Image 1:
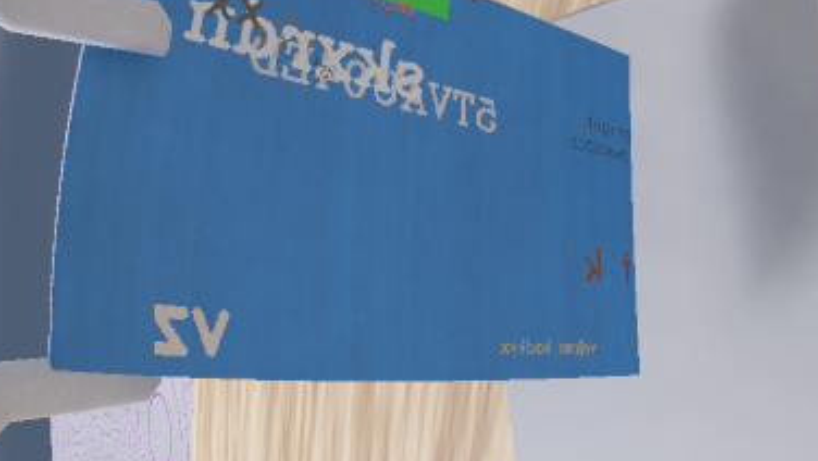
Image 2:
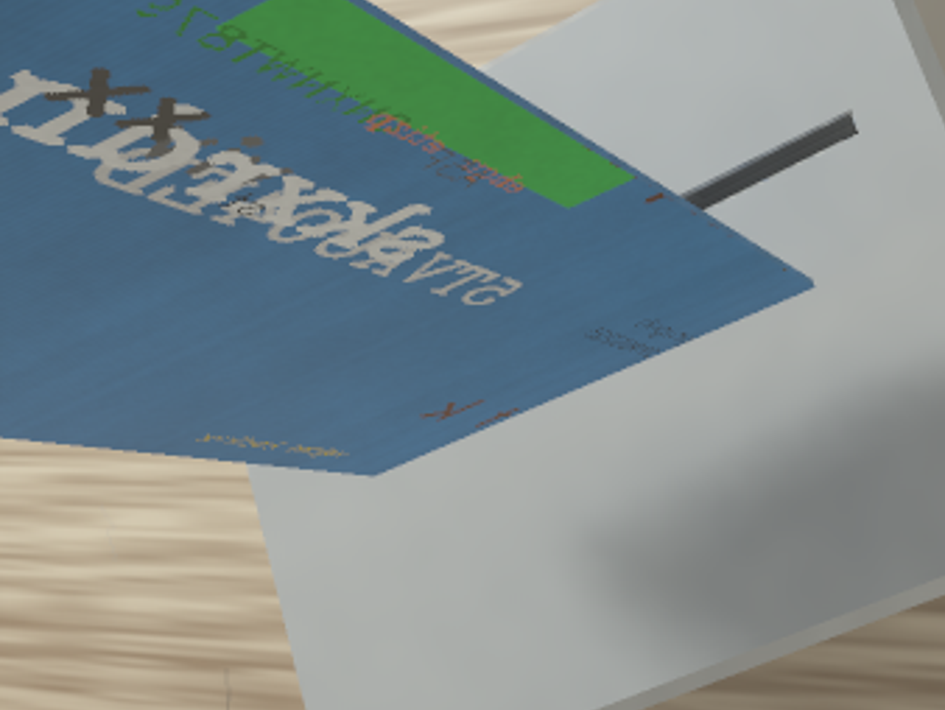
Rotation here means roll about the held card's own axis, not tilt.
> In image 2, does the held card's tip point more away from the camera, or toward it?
Away
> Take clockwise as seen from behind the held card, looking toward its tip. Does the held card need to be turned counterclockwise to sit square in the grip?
No
